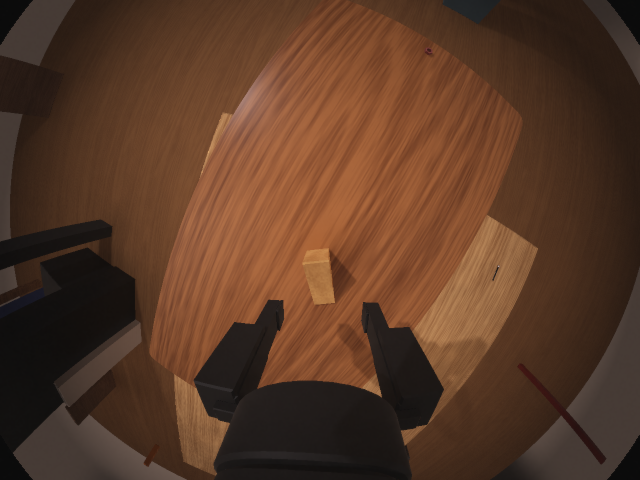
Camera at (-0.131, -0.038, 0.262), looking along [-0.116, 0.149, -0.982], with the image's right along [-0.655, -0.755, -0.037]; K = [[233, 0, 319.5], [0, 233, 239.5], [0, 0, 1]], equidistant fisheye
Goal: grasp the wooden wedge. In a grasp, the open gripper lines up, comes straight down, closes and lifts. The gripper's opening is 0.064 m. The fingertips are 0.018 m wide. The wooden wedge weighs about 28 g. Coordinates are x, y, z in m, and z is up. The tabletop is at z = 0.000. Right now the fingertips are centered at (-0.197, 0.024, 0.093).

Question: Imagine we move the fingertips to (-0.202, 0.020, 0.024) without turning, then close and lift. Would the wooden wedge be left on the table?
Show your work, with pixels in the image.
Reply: Open fingertips: (300, 281) and (359, 282)
Their height above the table: 0.024 m
Way in: clear.
The fingers overlap it by 0.012 m from their tips.
Width at the pads: 0.026 m
Once gripped, the pads press on it about 5° from head-on.
Weight: about 28 g
Center of mass: (319, 273), 0.006 m horizontally from the middle of where it's gripped
The pads can hold that.
Answer: No

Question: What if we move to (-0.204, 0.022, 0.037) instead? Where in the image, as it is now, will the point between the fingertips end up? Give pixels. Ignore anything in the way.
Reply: (330, 289)

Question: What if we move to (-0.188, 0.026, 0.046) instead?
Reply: (316, 283)

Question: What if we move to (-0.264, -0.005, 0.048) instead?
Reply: (385, 315)

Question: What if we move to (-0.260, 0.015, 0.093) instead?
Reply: (375, 350)
